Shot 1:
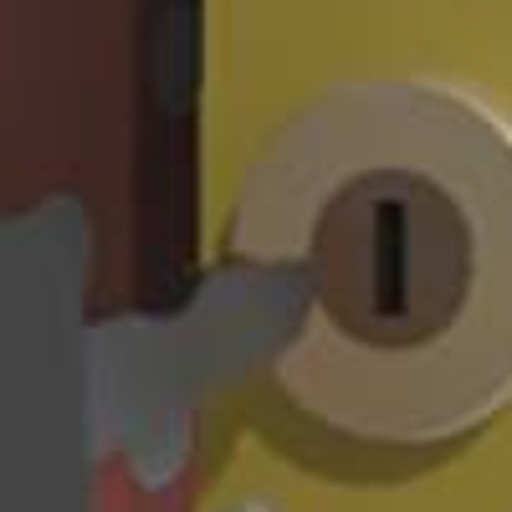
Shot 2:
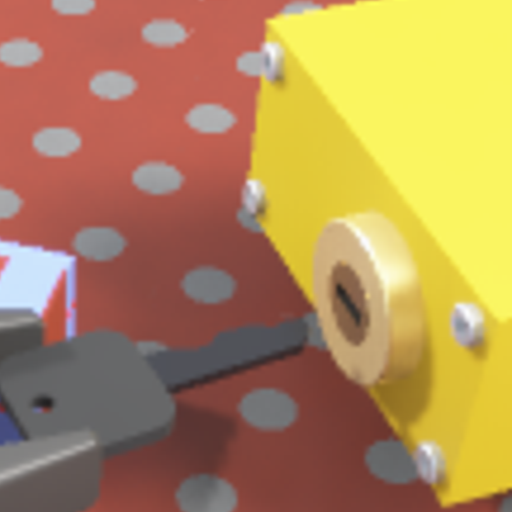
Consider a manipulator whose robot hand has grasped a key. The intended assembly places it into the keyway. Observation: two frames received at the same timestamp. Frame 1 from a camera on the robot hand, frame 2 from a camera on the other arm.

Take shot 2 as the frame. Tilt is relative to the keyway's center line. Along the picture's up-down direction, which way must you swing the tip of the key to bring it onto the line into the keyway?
Downward
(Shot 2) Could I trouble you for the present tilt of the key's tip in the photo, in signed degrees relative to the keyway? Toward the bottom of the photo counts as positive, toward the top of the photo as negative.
-4.2°
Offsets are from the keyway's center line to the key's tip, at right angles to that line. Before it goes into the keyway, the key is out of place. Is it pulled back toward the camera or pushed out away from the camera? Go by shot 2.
Pushed out
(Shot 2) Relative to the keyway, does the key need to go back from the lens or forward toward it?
Forward toward the lens, 2.3 mm.
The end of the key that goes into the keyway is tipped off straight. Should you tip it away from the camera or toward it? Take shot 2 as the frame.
toward
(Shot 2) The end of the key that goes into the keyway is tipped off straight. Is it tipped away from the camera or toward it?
away
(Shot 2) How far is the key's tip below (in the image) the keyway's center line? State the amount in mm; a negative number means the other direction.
+2.2
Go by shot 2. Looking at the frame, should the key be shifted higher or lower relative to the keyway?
Higher
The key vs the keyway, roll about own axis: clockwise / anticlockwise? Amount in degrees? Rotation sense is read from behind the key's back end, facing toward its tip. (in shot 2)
0.0°
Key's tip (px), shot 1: x=305, y=272
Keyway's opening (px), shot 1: x=390, y=258
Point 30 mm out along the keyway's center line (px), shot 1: x=172, y=325
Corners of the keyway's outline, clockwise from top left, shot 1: x=374, y=200, x=407, y=201, x=406, y=317, x=373, y=316
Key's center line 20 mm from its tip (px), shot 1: x=153, y=351
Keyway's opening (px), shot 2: x=348, y=303
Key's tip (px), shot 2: x=305, y=327
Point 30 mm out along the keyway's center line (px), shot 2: x=184, y=341
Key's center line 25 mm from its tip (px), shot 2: x=175, y=368
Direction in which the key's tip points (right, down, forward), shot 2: [0.91, -0.30, 0.29]
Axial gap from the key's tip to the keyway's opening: 7.6 mm
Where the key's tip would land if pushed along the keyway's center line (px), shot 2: x=346, y=317
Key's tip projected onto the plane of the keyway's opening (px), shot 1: x=354, y=258
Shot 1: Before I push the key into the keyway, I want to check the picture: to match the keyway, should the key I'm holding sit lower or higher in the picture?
lower
